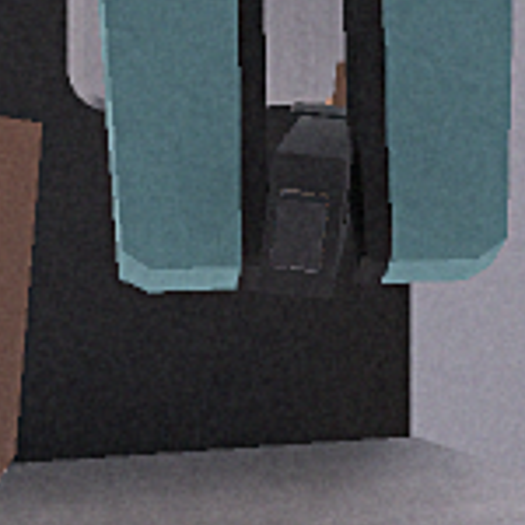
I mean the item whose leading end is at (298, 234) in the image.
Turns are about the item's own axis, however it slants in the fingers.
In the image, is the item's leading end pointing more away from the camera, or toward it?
Toward
